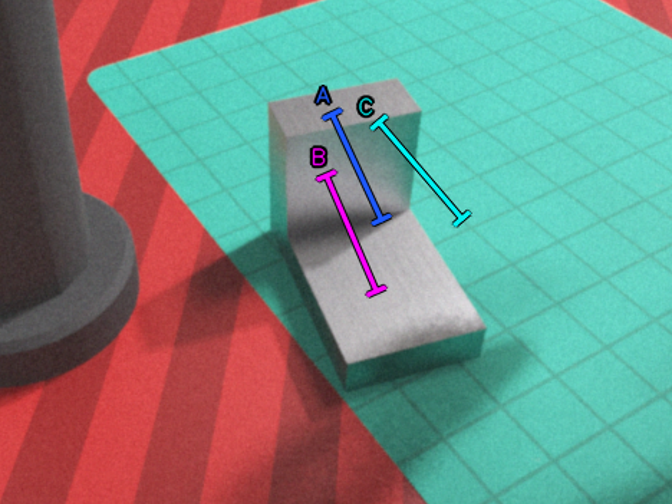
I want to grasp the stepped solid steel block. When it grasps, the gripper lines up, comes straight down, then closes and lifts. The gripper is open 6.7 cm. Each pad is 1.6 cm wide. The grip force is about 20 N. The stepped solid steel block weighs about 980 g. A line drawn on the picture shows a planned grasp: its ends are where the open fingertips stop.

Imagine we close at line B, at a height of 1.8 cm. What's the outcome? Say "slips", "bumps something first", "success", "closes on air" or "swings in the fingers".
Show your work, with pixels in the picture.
Open fingertips: (326, 175) and (376, 291)
Way in: clear.
The fingers overlap it by 4.5 cm from their tips.
Width at the pads: 2.2 cm
Once gripped, the pads press on it head-on.
Weight: about 980 g
Center of mass: (356, 223), 1.8 cm horizontally from the middle of where it's gripped
The pads can hold that.
Answer: success
